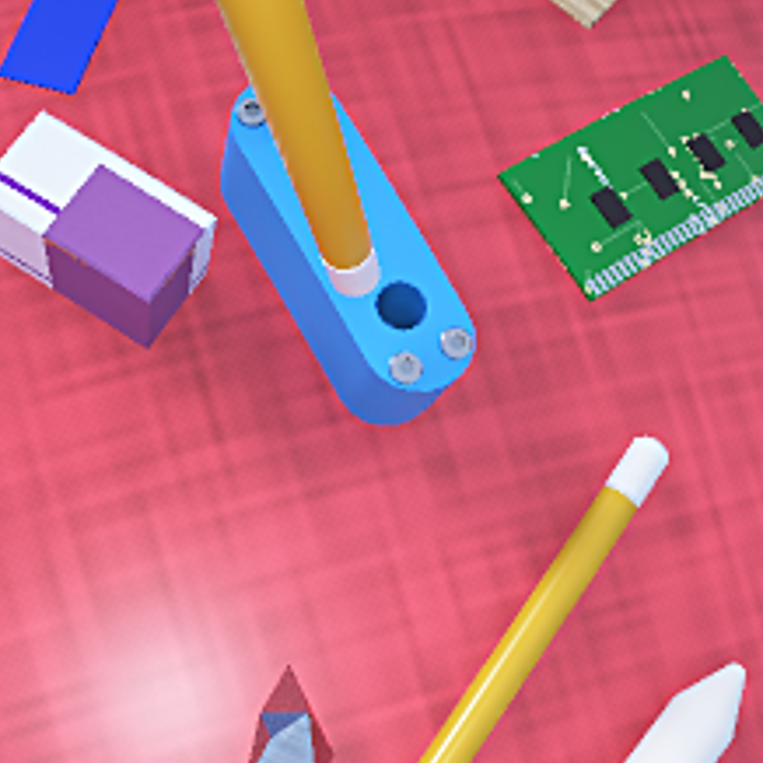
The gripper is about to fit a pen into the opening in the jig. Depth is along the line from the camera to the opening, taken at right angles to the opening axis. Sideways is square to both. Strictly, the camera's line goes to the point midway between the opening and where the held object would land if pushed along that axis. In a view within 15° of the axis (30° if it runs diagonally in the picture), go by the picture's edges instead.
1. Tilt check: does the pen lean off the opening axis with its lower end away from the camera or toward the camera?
Away

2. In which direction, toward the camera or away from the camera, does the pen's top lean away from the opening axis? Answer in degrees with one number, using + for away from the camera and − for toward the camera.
-8

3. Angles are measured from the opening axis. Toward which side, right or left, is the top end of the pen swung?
left

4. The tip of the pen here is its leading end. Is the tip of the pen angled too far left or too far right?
Too far right

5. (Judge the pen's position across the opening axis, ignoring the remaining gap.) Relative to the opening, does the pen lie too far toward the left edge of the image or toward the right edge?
It lies too far toward the left edge.
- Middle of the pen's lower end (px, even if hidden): (355, 275)
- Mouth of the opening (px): (402, 305)
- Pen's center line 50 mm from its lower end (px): (308, 137)
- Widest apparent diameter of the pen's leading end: 37 px
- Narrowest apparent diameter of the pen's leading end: 34 px
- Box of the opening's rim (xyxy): [376, 282, 426, 329]
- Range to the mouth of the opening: 20.5 cm
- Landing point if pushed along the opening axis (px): (344, 295)
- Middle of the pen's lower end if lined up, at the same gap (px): (415, 286)
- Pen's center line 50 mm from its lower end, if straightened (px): (430, 139)
